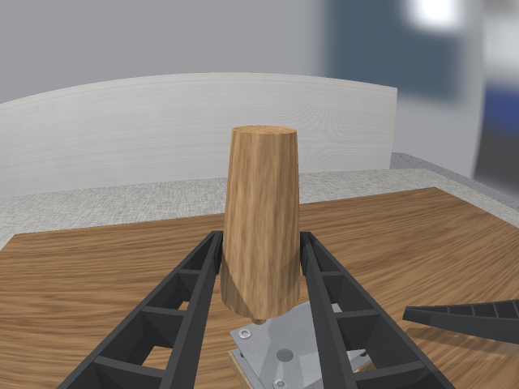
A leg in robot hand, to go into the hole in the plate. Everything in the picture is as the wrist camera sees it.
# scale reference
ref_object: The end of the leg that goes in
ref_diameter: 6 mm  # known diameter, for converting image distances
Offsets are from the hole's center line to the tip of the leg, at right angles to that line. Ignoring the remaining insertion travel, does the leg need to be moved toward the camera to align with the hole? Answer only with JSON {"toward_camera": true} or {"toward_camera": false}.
{"toward_camera": true}
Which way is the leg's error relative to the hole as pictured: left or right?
Left
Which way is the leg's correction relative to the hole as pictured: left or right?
Right
